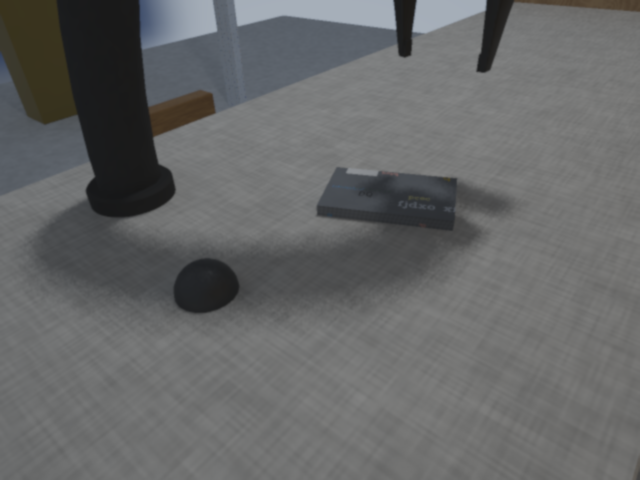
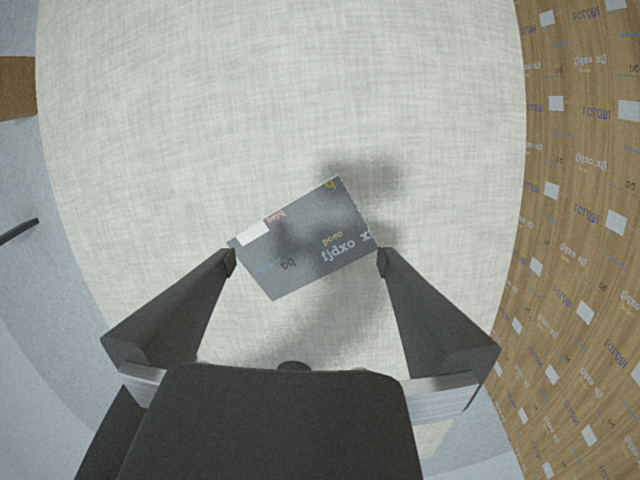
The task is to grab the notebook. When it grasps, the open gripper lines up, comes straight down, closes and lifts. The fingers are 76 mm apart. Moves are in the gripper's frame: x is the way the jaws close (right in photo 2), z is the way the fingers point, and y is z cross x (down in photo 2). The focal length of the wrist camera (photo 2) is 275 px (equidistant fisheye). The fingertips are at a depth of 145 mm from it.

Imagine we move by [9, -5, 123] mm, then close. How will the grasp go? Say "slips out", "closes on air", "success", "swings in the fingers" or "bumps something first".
slips out

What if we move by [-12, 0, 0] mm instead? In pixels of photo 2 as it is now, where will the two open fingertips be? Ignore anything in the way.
[216, 255] and [354, 255]

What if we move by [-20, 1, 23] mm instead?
[217, 240] and [337, 239]

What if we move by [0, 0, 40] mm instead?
[252, 228] and [366, 227]

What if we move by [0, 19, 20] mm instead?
[249, 267] and [368, 267]

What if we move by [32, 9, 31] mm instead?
[299, 246] and [414, 245]

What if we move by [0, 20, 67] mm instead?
[263, 239] and [359, 238]

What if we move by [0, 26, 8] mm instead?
[246, 287] and [370, 287]

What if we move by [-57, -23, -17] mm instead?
[126, 231] and [259, 228]
